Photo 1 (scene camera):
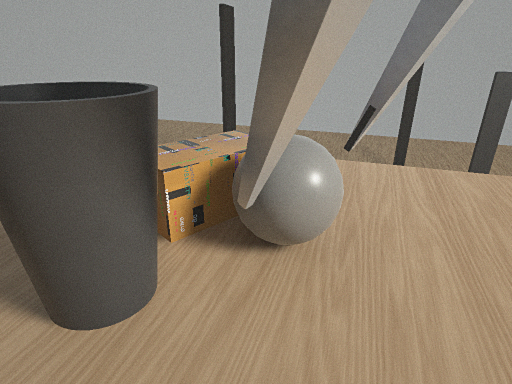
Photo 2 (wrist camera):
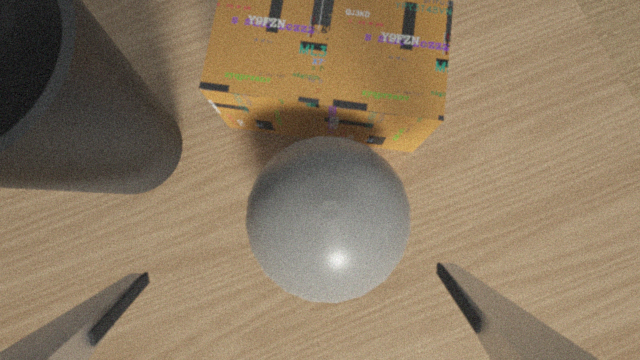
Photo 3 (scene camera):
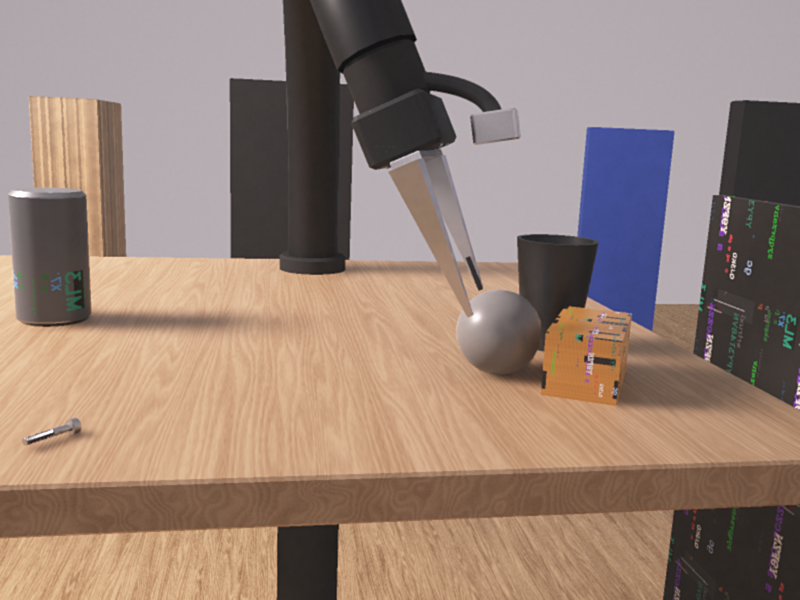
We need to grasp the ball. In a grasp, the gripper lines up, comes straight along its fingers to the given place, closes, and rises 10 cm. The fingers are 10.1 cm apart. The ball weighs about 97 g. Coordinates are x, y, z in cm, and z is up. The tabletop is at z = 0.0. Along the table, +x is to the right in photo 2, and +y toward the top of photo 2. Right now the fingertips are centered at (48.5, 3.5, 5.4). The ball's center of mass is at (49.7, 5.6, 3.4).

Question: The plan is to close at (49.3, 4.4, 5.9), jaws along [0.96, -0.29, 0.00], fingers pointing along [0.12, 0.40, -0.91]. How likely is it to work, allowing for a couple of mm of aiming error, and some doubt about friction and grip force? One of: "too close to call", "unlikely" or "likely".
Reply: unlikely
